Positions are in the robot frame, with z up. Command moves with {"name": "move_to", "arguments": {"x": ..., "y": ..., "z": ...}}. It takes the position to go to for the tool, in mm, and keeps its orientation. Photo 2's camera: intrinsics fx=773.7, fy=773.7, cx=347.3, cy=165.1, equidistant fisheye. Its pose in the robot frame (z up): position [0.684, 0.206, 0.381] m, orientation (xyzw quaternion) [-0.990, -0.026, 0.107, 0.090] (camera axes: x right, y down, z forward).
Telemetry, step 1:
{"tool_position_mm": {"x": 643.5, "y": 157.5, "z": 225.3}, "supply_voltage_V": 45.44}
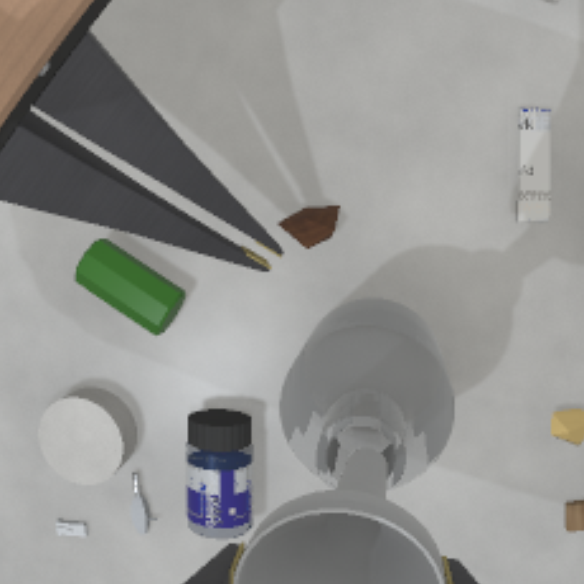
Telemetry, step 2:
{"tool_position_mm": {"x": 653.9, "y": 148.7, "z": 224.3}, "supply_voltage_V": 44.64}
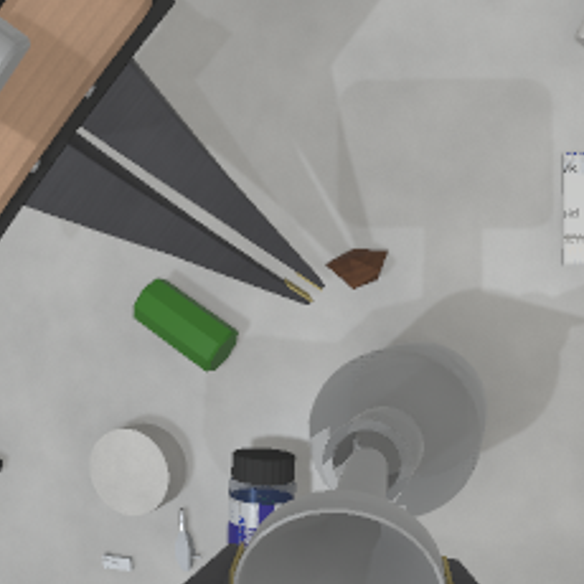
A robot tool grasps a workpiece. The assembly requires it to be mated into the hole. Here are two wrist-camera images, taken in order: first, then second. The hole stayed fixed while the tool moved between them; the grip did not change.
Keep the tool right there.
{"name": "move_to", "arguments": {"x": 653.9, "y": 148.7, "z": 224.3}}
